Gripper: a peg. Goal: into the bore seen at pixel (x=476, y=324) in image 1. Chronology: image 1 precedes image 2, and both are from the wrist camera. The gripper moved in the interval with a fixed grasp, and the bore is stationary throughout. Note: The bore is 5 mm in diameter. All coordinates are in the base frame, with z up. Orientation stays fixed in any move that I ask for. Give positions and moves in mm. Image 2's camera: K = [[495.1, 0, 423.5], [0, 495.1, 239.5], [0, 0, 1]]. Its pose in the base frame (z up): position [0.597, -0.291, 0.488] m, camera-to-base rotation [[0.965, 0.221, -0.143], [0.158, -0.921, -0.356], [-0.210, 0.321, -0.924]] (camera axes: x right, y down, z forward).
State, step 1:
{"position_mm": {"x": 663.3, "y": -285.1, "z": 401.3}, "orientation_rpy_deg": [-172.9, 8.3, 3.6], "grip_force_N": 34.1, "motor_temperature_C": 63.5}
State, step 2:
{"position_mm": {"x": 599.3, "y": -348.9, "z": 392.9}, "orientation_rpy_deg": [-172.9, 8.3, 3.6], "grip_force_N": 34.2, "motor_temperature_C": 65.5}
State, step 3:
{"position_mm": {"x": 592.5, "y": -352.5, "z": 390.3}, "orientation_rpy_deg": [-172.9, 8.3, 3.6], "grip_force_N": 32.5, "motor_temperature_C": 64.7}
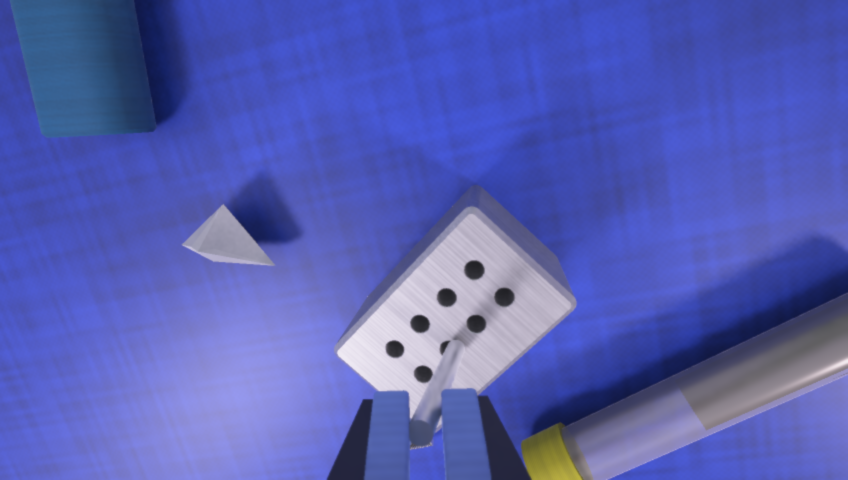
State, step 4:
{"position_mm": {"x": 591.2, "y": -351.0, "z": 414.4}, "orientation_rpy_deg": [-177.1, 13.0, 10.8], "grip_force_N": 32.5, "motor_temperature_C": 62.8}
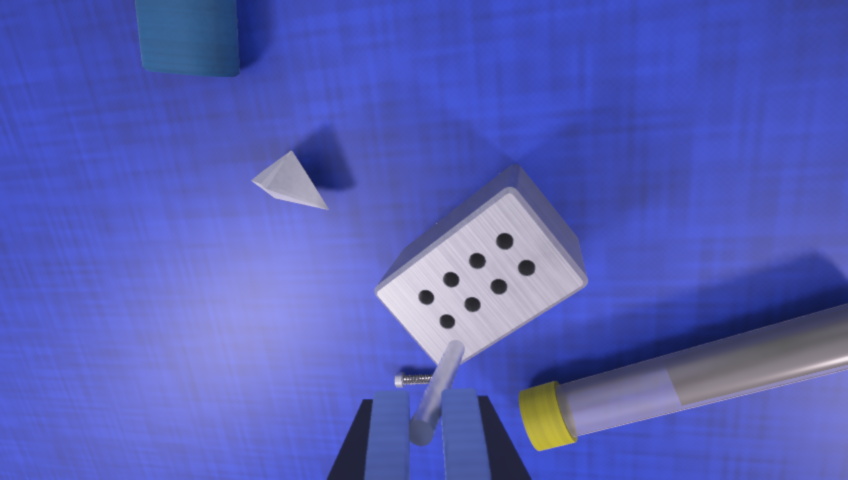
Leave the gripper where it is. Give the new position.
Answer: {"x": 591.2, "y": -351.0, "z": 414.4}
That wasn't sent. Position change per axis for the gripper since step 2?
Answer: {"x": -8.1, "y": -2.1, "z": 21.5}
